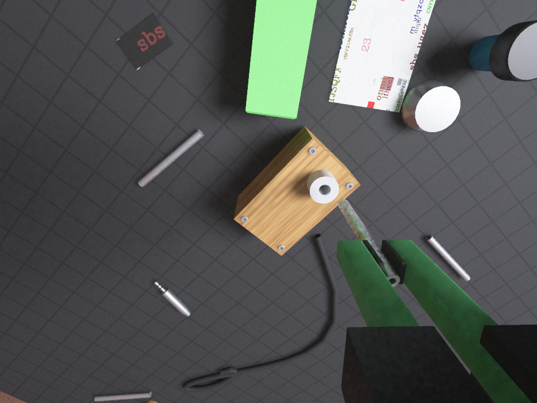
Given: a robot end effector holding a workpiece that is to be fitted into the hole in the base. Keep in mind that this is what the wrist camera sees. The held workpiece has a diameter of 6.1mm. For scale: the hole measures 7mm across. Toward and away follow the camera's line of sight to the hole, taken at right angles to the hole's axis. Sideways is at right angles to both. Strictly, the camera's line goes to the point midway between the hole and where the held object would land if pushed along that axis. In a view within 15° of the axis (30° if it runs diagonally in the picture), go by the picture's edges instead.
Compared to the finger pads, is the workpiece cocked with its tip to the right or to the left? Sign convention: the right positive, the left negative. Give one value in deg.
-2

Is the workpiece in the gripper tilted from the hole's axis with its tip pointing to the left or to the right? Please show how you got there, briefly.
Tip at [343, 203]
50 mm back along its center line: [375, 254]
If it were straight, that would be at [371, 255]
The difference has a component of 3.4 px to the right
At about 2.44 px/mm, that's 3.4 / 2.44 = 1.4 mm
Its rear end leans asin(1.4 / 50) = 2° that way, so its tip points to the left
=> left

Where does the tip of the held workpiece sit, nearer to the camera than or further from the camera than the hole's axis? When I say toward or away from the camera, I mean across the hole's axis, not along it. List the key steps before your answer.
Tip at [343, 203], hole at [324, 190]
Gap along the axis ≈ 20.1 mm
Pushed straight in, it lands at [335, 190]
Its miss has a component of 5.0 px further from the camera
Scale that way ≈ 1.41 px/mm
Offset = 5.0 / 1.41 = 3.5 mm
=> further
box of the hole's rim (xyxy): [318, 185, 329, 195]
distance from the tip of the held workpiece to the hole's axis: 7.1 mm
